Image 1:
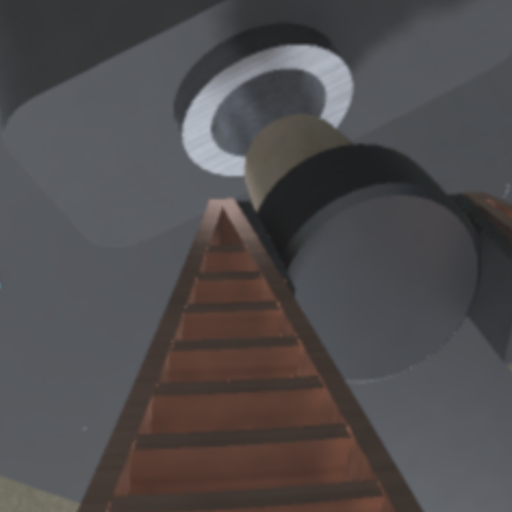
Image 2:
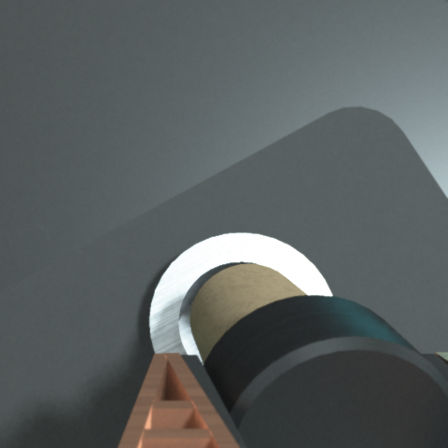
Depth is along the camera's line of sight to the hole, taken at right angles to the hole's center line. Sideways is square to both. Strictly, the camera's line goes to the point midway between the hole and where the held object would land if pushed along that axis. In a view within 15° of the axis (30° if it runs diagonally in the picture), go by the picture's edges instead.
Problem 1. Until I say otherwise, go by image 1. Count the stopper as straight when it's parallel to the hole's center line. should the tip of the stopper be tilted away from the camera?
no
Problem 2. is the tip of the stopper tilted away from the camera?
yes
